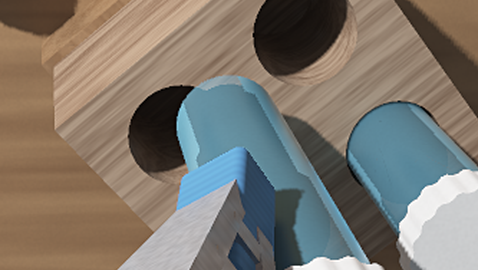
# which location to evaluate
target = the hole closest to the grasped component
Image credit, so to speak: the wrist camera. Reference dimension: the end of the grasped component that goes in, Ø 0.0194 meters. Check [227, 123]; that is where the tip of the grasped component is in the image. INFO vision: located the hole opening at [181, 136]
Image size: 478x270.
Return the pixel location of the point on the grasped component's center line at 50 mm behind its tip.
[276, 234]
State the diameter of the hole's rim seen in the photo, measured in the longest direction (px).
105 px
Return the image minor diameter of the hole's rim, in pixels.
99 px
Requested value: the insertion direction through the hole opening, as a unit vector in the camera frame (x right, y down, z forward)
[-0.20, -0.45, 0.87]
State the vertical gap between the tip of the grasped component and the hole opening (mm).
8 mm
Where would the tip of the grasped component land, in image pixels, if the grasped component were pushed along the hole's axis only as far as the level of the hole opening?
[220, 109]
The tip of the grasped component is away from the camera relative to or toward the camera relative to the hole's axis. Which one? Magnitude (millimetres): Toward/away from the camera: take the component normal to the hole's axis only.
toward, 2 mm
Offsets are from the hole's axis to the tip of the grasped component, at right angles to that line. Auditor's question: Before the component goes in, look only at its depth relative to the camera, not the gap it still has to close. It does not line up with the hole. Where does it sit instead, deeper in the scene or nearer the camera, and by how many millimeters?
Nearer the camera, 2 mm
